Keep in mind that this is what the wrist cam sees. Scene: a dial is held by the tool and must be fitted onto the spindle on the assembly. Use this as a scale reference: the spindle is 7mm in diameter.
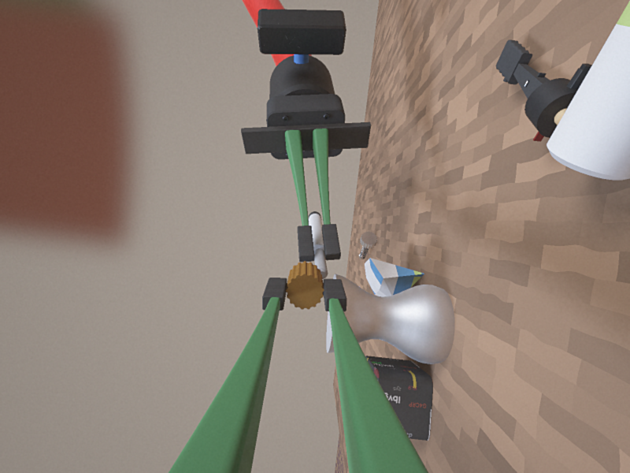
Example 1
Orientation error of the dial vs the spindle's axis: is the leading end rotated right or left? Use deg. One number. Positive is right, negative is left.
0
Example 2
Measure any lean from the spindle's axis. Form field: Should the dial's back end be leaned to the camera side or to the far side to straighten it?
The back end should be leaned 5° to the far side.
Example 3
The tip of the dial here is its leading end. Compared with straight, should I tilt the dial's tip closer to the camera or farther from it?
Closer to the camera.
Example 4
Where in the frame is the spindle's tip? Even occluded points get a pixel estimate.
(321, 274)
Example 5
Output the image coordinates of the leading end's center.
(305, 277)
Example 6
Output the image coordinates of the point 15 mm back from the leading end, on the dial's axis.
(305, 287)
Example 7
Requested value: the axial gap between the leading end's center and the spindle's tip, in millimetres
2.6
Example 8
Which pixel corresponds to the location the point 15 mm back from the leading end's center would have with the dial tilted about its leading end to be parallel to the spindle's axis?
(305, 289)
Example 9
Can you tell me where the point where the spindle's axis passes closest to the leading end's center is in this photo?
(322, 276)
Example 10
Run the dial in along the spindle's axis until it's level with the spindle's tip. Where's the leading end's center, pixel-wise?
(305, 275)
